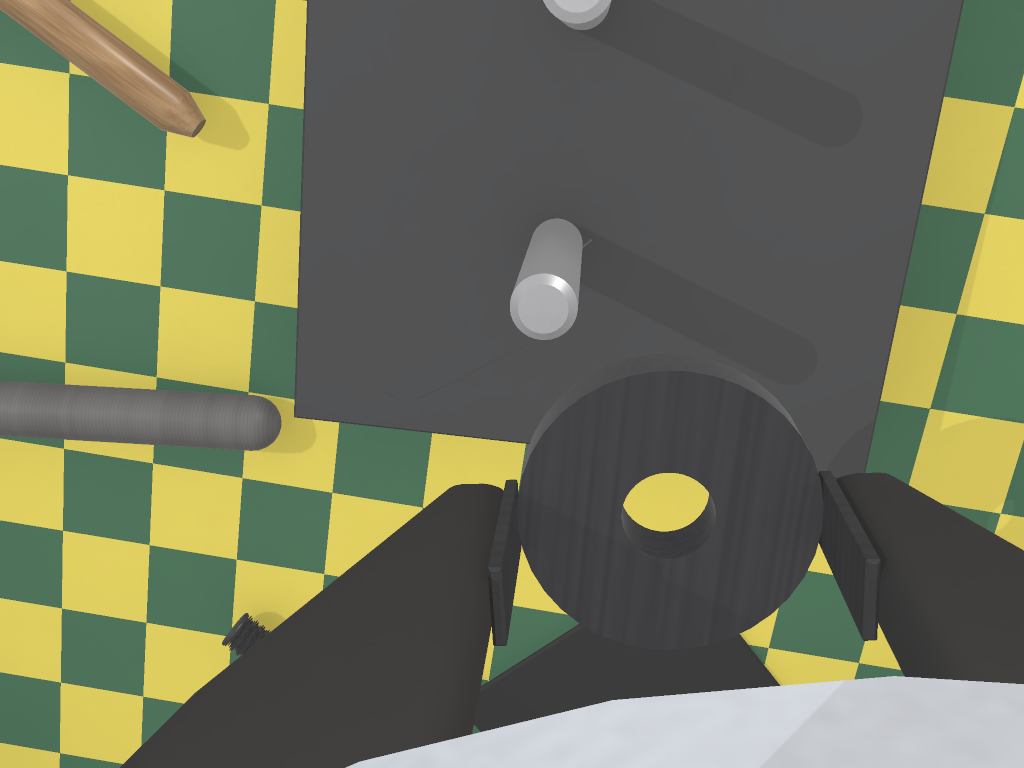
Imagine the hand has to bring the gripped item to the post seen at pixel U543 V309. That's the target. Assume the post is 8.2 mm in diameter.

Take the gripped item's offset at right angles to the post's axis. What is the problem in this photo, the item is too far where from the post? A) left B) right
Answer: B
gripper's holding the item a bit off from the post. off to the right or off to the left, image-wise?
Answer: to the right
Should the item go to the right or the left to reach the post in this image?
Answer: The left
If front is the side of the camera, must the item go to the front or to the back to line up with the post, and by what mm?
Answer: To the front, 20.2 mm.
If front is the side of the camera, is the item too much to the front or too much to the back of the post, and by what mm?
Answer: Too much to the back, 20.2 mm.
